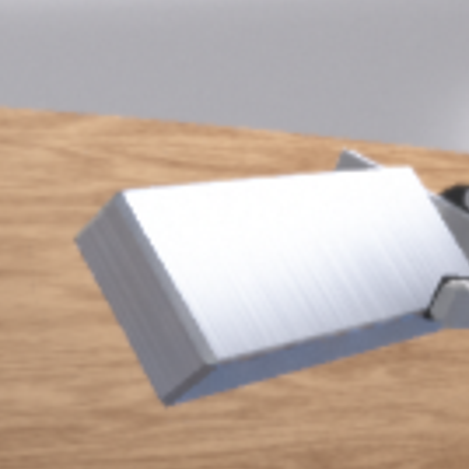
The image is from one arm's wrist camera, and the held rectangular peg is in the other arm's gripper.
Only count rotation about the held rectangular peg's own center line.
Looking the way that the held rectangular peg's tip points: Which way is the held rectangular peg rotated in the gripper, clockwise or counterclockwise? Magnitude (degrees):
counterclockwise, 30.4°

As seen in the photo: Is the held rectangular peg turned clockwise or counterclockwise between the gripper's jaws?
clockwise

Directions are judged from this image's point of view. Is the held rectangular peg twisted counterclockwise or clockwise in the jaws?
clockwise

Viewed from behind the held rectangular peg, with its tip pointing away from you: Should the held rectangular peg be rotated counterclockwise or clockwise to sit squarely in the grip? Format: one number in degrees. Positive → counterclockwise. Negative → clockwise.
-30.4
